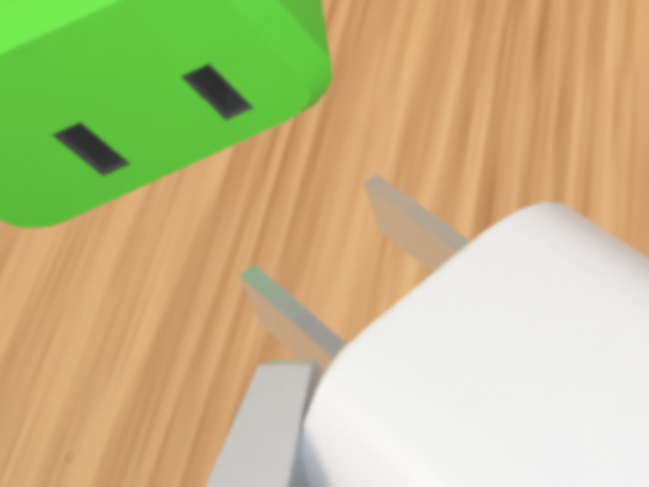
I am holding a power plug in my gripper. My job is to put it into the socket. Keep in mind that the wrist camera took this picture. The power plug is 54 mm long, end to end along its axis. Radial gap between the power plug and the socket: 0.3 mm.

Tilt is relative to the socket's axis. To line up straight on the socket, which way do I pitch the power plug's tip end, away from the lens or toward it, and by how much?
Toward the lens, 17.3°
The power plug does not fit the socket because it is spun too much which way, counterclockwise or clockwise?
clockwise
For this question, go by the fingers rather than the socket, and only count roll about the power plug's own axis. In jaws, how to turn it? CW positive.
+9.2°
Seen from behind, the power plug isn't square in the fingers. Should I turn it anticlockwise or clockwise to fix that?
clockwise
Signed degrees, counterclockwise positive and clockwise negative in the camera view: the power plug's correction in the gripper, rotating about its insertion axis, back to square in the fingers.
-9.2°
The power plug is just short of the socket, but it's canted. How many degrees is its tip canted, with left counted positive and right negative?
+28.2°
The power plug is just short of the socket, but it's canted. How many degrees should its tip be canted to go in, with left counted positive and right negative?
-28.2°
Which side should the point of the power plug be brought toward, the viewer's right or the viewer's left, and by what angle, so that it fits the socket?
The viewer's right, 28.2°
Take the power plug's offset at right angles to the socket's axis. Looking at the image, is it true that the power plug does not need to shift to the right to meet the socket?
Yes
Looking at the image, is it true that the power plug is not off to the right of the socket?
No
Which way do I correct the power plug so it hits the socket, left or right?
left
